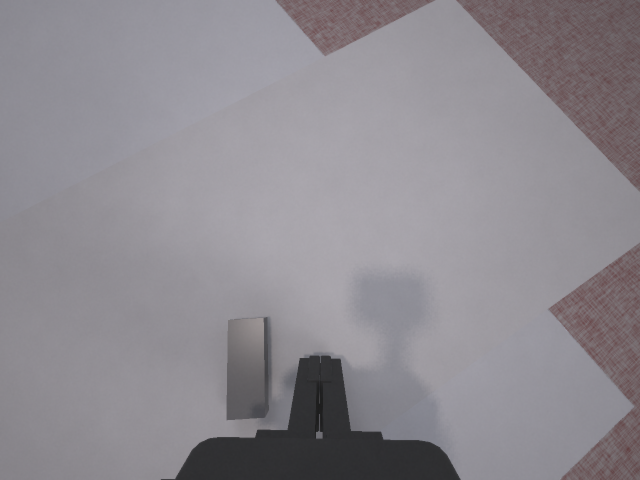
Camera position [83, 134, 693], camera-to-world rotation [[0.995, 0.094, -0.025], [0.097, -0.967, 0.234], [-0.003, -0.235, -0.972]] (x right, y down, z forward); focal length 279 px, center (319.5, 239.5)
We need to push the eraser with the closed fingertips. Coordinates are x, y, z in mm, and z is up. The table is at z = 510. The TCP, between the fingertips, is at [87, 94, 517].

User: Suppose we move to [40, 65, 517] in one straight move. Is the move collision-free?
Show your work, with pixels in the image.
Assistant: Path of the gripper's tip: [319, 377] to [231, 425]
Height above the table: 7 mm to 7 mm
After 20 mm, a finger hits the eraser at [267, 413].
Answer: No
